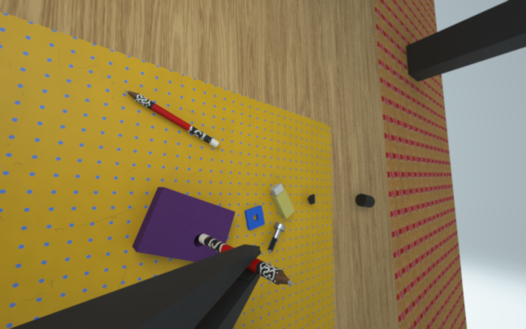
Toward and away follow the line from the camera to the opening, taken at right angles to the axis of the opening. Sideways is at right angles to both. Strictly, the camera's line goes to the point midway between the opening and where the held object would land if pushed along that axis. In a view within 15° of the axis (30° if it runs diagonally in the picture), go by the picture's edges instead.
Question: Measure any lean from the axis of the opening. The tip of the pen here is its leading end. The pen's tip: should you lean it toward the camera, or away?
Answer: away
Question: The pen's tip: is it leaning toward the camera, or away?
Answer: toward
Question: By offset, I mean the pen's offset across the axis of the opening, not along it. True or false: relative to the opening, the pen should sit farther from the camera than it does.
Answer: True
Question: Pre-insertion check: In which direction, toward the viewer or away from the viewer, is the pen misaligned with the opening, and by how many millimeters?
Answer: Toward the viewer, 11.7 mm
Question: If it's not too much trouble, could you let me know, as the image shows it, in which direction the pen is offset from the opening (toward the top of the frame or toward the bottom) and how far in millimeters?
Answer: Toward the top of the frame, 2.8 mm
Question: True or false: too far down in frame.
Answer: False
